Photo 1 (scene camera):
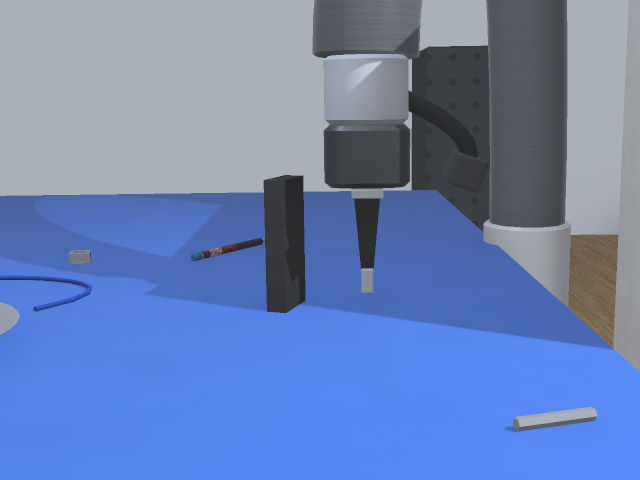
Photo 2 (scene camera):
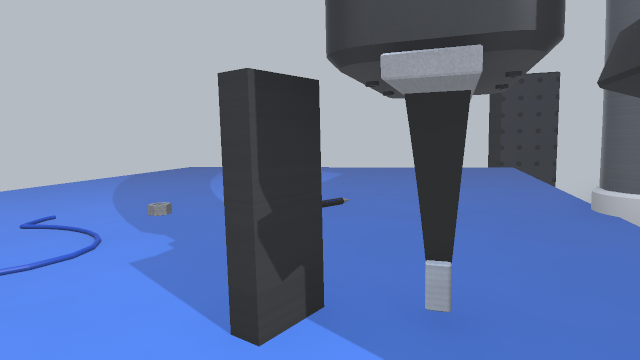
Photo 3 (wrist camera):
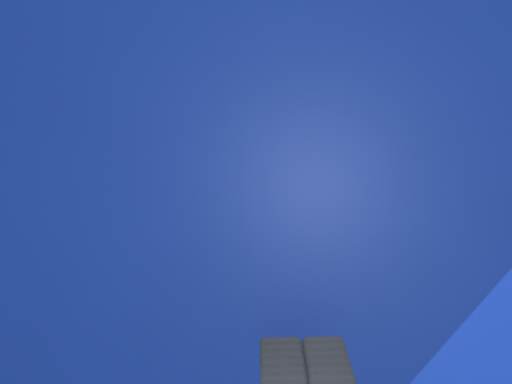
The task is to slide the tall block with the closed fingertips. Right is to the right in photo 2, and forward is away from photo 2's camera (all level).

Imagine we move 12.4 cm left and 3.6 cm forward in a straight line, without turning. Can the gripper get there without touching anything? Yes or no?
No
